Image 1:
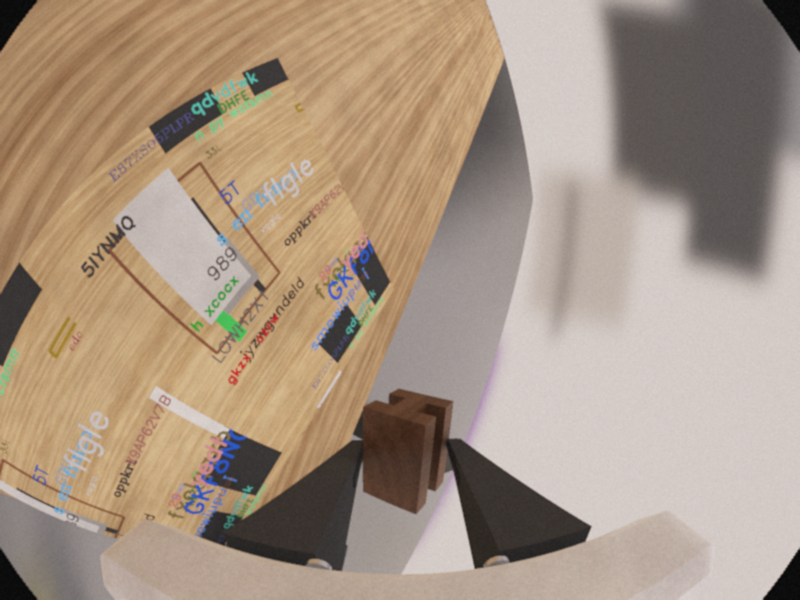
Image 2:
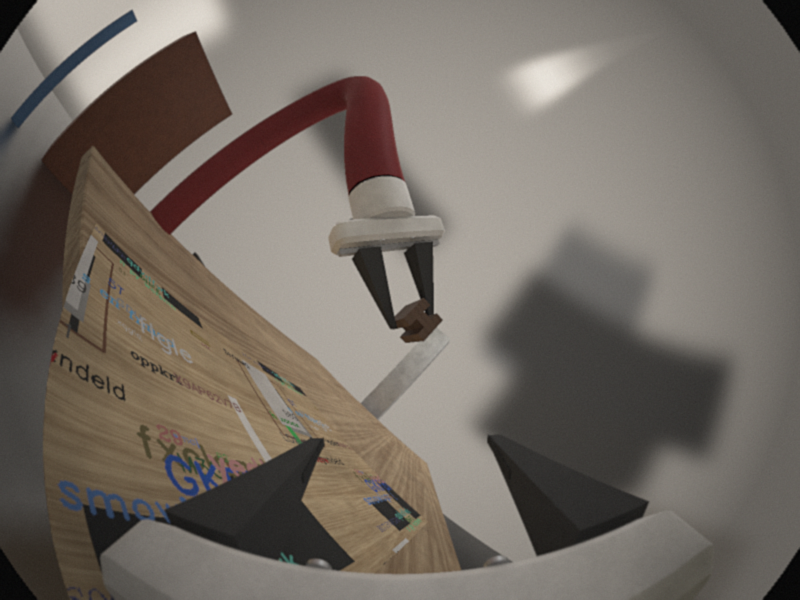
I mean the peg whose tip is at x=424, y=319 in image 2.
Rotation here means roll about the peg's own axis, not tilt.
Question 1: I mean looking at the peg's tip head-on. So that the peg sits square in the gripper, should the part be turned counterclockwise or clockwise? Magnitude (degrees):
clockwise, 30°

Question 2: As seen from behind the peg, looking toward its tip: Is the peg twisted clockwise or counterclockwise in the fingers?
clockwise

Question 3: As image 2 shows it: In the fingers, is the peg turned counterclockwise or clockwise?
counterclockwise

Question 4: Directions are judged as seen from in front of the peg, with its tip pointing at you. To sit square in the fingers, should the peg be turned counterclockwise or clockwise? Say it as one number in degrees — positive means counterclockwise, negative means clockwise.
-30
